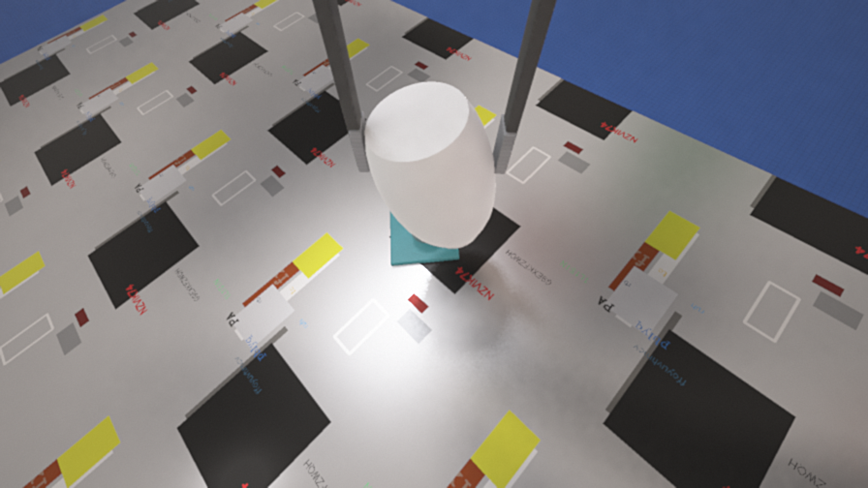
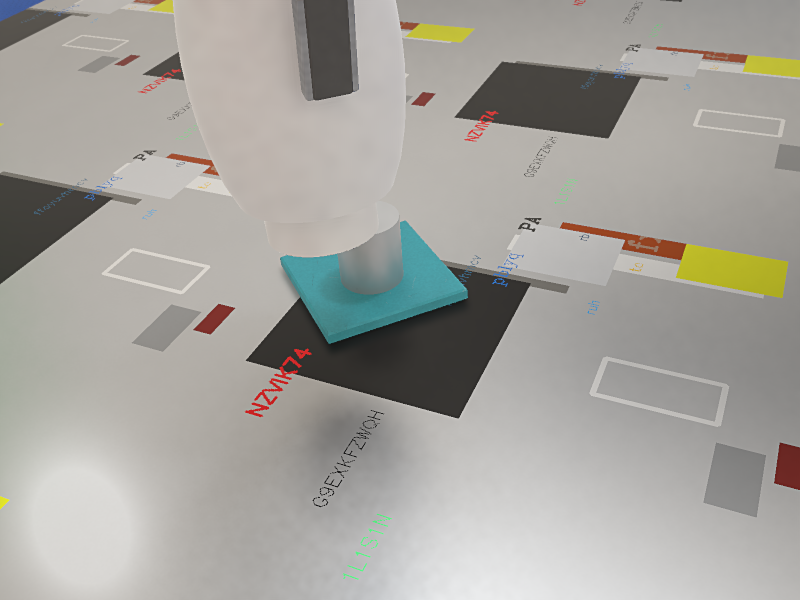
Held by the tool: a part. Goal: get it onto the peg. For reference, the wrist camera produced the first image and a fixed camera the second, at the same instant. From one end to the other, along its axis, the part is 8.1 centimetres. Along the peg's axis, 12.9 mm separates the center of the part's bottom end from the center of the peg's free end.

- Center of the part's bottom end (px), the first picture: (455, 225)
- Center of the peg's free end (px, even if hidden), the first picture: (421, 213)
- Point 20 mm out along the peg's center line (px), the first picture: (416, 194)
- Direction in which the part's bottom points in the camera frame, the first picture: [0.24, 0.46, 0.86]
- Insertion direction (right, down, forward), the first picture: [0.11, 0.47, 0.88]
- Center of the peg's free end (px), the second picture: (366, 217)
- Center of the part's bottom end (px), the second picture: (323, 231)
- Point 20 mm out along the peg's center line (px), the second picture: (360, 159)
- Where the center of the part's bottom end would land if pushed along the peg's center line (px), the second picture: (329, 269)
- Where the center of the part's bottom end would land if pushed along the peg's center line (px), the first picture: (456, 236)
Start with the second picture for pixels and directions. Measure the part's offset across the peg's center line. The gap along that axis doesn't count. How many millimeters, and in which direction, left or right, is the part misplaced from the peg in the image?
12.7 mm, left
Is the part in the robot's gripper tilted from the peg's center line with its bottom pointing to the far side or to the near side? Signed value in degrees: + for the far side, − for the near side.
-7
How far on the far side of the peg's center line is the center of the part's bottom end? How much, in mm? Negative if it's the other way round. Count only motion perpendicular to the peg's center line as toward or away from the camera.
-25.8
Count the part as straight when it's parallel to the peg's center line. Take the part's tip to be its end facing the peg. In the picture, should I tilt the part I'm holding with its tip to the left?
Yes
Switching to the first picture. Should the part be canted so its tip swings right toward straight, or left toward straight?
Left
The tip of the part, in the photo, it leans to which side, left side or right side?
right
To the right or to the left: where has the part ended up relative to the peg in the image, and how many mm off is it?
To the right, 18.9 mm
